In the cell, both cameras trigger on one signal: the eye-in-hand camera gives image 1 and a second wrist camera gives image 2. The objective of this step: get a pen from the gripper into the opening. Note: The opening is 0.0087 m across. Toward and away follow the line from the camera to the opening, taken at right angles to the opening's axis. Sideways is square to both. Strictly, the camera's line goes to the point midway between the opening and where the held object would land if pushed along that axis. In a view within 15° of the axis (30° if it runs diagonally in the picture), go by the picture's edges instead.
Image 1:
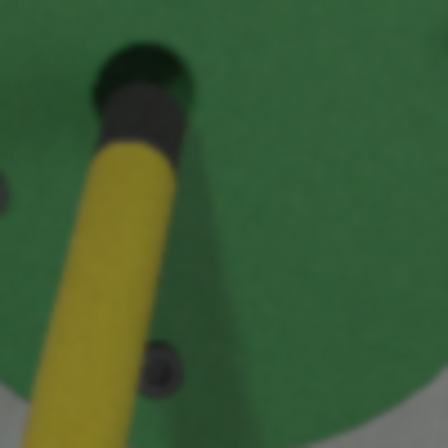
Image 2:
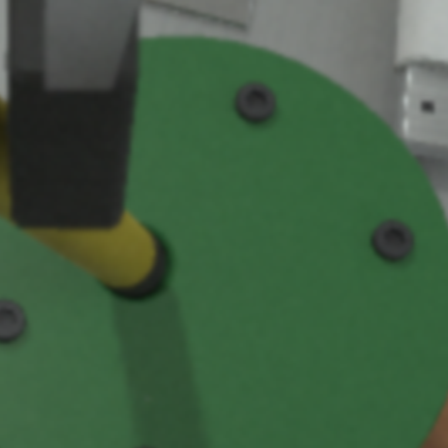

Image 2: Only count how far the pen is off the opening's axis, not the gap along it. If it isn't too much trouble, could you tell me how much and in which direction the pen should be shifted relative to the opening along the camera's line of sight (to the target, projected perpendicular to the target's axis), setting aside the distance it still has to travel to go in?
1 mm away from the camera

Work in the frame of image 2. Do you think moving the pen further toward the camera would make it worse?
Yes

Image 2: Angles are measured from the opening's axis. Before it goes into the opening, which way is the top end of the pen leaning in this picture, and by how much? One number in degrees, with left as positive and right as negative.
8.9°

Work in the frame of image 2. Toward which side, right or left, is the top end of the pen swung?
left

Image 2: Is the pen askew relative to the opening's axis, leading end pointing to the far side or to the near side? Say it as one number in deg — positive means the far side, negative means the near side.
19.0

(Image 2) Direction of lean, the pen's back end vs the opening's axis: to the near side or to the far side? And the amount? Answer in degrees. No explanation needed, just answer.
near side, 19.0°
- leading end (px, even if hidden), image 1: (145, 116)
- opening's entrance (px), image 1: (144, 94)
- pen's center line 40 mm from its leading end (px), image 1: (87, 378)
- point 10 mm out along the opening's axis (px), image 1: (166, 125)
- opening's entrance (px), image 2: (133, 261)
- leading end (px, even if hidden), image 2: (134, 263)
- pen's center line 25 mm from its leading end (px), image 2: (102, 239)
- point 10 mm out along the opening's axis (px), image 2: (148, 232)
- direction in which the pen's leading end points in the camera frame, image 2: [0.17, 0.11, 0.98]
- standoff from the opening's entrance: 3 mm
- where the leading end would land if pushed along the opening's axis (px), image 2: (130, 271)
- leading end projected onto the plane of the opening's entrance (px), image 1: (139, 107)

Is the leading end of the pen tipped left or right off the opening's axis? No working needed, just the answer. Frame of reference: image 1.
right

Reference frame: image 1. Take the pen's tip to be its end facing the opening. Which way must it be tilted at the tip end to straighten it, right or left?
left

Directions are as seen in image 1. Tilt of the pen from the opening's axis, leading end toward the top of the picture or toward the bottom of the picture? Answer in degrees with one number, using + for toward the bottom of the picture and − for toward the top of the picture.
-13.0

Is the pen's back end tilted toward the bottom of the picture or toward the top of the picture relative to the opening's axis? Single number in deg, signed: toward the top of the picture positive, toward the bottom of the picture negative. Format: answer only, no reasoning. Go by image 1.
-13.0
